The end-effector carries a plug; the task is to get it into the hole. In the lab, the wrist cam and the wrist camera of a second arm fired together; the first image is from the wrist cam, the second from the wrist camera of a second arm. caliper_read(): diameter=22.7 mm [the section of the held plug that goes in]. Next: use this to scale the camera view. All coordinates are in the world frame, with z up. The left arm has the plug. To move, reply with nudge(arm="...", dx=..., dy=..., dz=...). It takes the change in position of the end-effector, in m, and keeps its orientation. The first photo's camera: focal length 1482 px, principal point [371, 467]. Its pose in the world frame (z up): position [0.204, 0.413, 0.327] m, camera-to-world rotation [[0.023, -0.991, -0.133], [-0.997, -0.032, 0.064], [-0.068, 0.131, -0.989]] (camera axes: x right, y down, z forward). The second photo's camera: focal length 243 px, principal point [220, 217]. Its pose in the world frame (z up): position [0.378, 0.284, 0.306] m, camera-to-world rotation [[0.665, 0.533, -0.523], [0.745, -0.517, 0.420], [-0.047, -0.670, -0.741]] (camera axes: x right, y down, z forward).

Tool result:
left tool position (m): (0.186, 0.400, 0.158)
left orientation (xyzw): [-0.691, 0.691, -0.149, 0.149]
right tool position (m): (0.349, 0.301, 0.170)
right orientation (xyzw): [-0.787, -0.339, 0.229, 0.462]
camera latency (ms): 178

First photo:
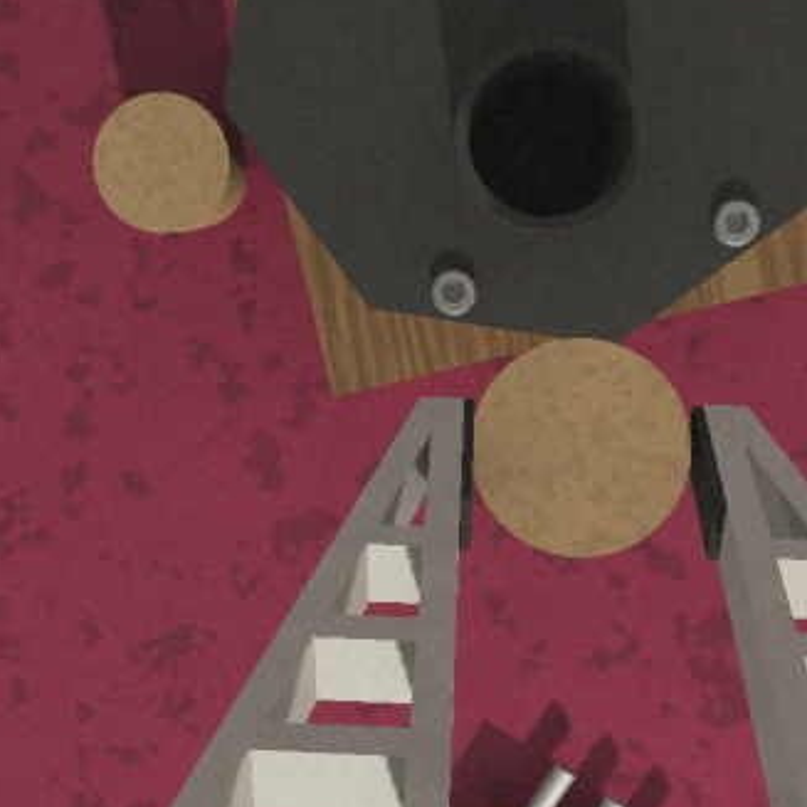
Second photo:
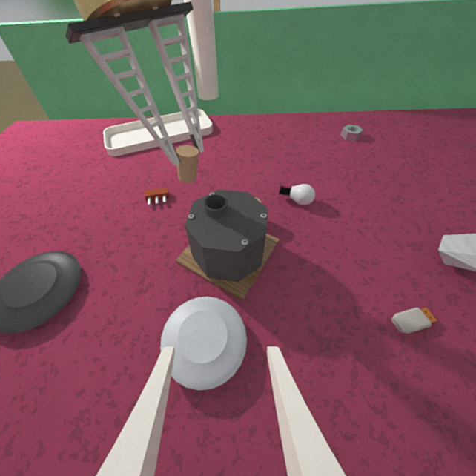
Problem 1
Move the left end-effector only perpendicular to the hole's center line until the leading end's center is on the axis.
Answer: nudge(arm="left", dx=0.039, dy=0.007, dz=0.000)
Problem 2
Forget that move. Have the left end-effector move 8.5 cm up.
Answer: nudge(arm="left", dx=0.000, dy=0.000, dz=0.085)
